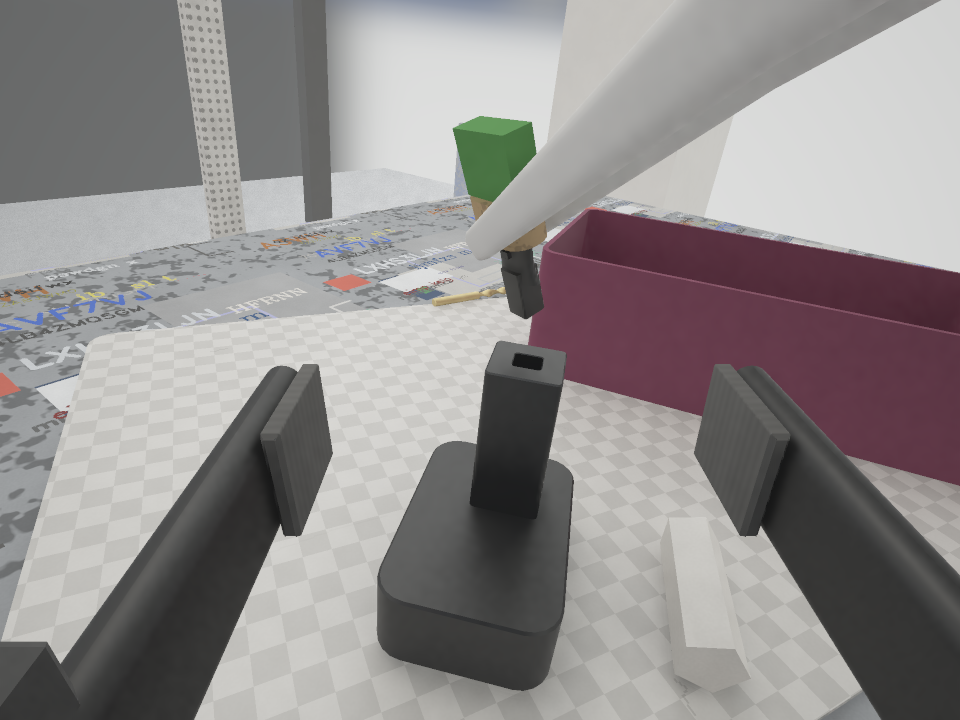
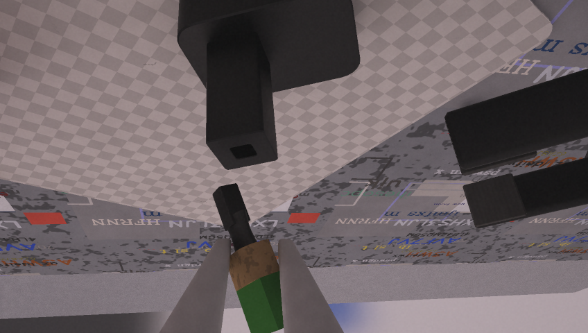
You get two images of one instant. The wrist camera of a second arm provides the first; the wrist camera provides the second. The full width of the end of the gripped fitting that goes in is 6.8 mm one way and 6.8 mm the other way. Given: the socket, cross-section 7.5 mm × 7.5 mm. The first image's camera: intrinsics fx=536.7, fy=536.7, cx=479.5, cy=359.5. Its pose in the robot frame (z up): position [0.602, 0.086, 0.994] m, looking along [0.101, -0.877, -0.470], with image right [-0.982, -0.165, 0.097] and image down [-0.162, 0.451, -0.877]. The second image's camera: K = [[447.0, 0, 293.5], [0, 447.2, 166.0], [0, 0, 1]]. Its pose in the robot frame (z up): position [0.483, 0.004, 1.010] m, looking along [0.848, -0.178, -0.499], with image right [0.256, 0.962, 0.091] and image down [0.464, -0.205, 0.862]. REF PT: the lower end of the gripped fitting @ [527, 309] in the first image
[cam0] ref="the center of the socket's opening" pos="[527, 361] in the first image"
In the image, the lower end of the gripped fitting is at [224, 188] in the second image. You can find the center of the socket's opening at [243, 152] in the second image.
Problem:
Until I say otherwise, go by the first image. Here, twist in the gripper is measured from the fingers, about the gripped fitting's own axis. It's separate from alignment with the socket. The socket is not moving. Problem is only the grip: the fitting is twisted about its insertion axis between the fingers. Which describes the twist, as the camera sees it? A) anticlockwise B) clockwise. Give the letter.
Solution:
B

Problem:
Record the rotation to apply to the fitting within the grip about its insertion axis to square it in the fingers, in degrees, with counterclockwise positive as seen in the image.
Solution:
+26°

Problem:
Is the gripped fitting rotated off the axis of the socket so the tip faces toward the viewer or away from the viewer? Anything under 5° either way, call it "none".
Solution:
Away

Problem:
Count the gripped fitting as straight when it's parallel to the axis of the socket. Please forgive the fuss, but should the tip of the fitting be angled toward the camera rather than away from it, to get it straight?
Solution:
Yes

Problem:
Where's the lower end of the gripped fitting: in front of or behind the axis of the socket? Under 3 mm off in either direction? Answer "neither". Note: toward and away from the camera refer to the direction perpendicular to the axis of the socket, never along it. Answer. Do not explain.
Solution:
Behind

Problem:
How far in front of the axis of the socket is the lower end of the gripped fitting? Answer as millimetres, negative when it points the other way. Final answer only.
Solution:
-8

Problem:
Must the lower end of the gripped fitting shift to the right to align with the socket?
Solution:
Yes

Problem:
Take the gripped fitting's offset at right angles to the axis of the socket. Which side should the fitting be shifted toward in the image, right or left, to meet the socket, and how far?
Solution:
Right, 2 mm

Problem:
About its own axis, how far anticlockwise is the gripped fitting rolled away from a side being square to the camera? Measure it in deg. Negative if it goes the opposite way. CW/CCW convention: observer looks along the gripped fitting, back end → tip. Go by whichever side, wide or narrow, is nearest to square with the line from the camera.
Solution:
+35
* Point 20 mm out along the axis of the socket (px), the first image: [539, 289]
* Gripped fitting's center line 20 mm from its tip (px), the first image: [513, 241]
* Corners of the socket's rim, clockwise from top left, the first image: [515, 352], [543, 357], [540, 370], [511, 365]
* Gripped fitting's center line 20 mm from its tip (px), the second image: [245, 245]
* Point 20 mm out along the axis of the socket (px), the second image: [245, 206]
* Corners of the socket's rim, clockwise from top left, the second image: [228, 148], [250, 144], [257, 155], [236, 159]
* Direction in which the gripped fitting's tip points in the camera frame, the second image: [-0.37, -0.89, 0.27]
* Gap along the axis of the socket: 11 mm
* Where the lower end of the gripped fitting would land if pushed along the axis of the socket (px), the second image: [224, 160]
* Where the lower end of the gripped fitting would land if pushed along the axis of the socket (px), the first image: [521, 346]

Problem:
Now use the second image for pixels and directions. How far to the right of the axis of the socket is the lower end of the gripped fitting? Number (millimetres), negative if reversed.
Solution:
-7
